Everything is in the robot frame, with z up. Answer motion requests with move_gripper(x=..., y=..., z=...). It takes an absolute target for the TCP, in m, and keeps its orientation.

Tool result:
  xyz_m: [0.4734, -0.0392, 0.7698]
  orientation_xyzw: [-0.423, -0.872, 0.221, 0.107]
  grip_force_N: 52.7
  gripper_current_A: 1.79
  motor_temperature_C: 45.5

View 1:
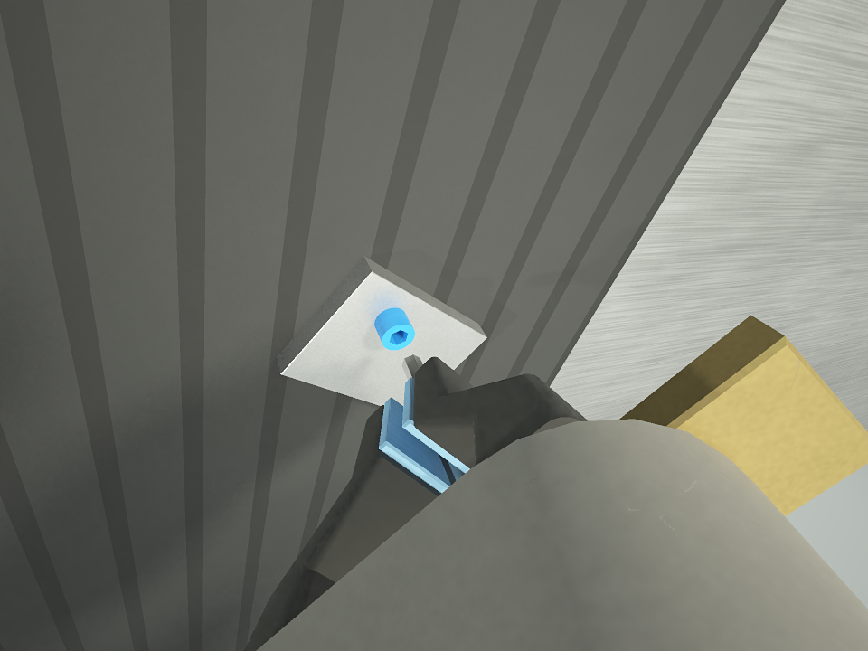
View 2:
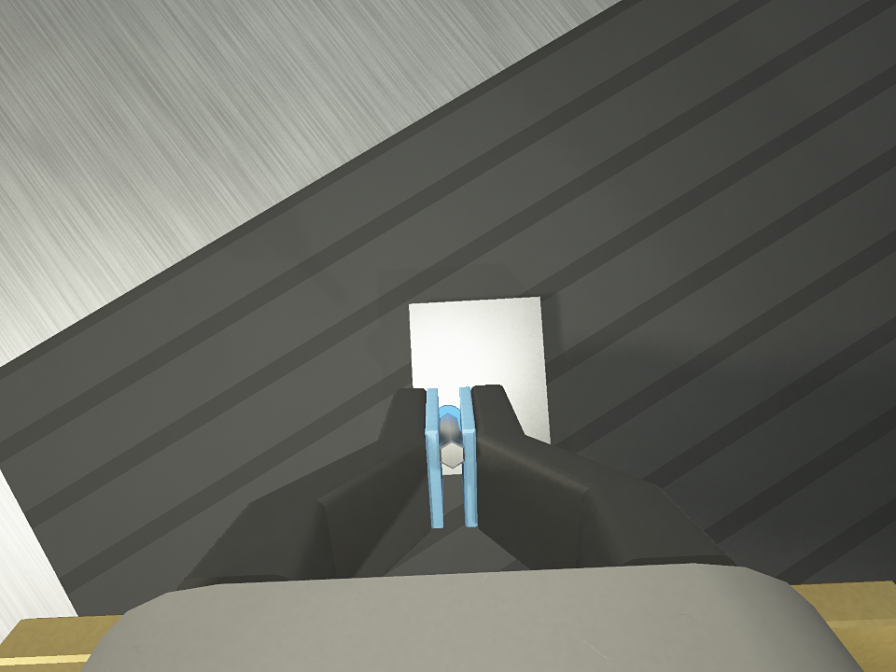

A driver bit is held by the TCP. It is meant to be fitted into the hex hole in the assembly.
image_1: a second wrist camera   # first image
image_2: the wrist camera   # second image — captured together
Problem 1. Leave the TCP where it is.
move_gripper(x=0.4734, y=-0.0392, z=0.7698)
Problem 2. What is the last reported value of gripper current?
1.79 A
